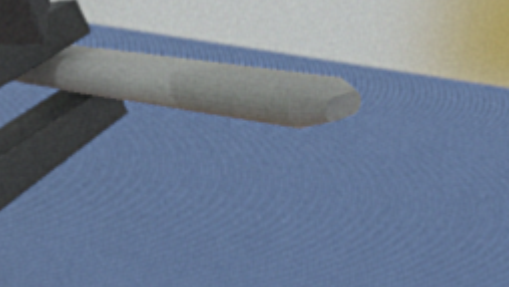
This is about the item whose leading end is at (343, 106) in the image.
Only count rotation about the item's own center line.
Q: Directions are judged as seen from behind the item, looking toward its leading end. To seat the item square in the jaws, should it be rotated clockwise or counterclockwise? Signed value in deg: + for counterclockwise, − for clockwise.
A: -18
